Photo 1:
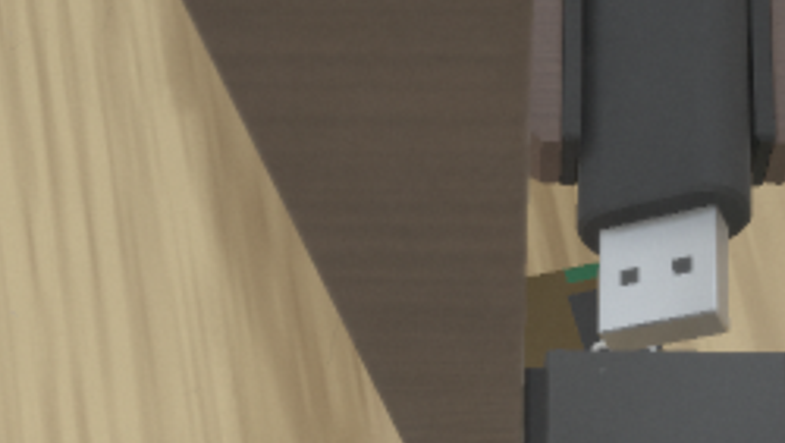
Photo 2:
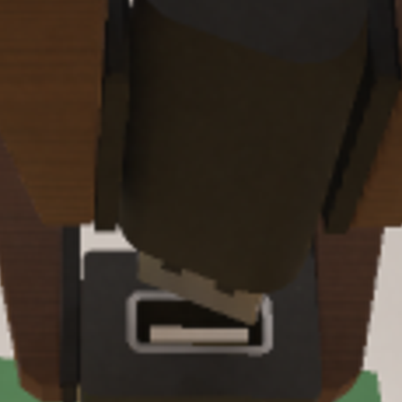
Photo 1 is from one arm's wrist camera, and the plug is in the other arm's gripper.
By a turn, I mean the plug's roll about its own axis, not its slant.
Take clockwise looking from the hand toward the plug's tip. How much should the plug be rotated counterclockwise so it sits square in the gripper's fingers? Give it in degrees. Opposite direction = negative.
+24
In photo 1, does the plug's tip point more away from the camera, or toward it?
toward
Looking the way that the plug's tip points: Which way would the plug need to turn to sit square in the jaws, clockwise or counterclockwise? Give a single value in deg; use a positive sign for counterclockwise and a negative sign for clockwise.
+24
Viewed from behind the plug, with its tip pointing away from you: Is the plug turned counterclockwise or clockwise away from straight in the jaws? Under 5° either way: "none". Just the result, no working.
clockwise
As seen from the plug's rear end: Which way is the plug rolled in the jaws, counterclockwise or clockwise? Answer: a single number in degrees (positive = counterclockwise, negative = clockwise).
-24
